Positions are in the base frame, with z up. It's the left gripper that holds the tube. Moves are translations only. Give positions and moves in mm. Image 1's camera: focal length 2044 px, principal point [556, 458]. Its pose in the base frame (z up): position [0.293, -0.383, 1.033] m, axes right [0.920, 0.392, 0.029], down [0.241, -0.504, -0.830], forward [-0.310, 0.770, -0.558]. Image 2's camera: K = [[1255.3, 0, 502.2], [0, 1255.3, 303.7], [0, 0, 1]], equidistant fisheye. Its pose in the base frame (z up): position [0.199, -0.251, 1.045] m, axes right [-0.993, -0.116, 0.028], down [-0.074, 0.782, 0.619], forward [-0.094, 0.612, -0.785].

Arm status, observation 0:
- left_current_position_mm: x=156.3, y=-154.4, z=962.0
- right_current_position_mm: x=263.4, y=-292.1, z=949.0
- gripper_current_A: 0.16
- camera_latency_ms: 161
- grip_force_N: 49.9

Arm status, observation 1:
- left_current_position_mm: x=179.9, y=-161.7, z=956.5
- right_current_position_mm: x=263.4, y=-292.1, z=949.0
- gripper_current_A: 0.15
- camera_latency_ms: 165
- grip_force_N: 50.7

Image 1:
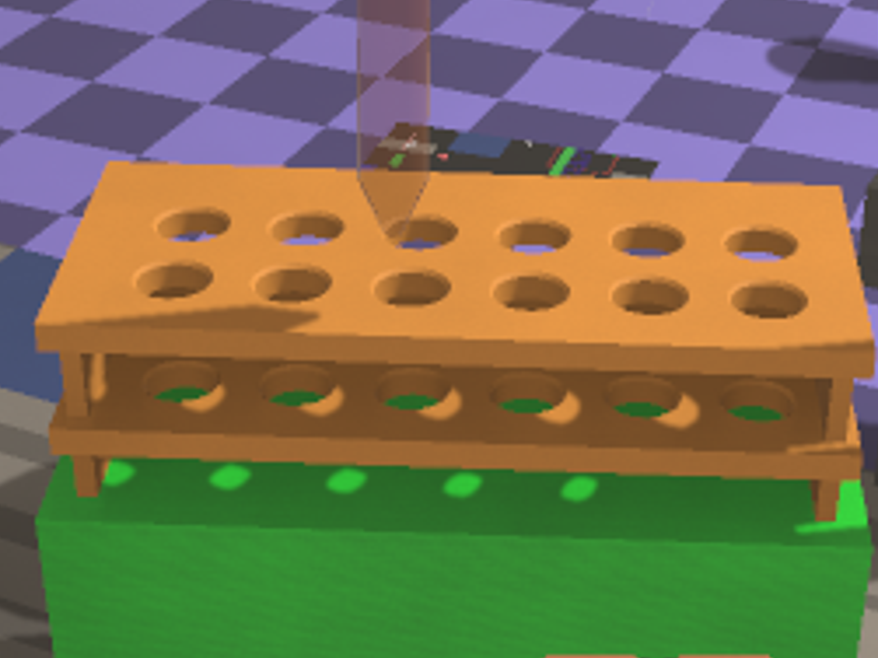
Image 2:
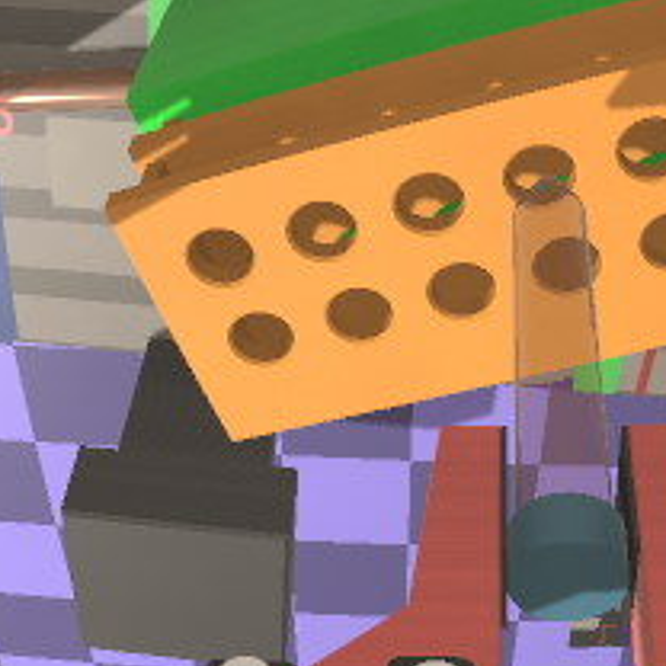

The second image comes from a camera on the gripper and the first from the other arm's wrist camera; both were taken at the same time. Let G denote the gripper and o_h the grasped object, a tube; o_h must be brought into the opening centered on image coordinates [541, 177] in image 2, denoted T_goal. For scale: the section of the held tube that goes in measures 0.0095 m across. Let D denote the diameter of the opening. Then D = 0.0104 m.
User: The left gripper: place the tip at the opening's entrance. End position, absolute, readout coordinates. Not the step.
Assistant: x=179.0, y=-154.9, z=944.5
